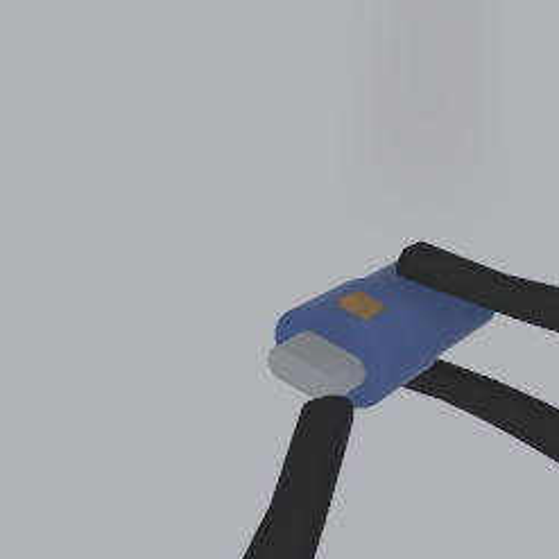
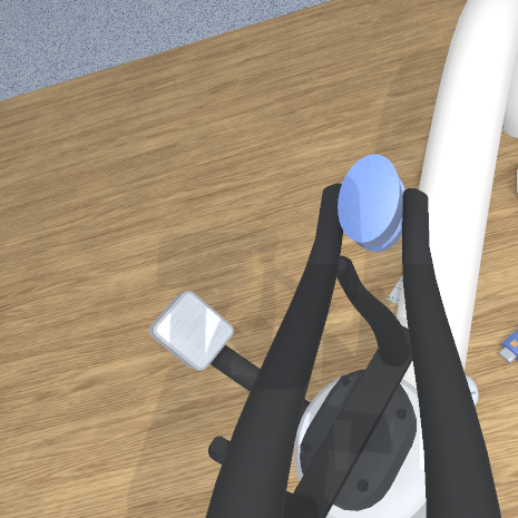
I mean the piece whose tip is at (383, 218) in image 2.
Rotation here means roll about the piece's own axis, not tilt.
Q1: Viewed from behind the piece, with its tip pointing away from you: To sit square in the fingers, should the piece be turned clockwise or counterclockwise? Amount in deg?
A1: Counterclockwise, 10 degrees
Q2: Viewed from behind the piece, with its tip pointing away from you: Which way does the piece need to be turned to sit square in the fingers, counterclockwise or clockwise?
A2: Counterclockwise
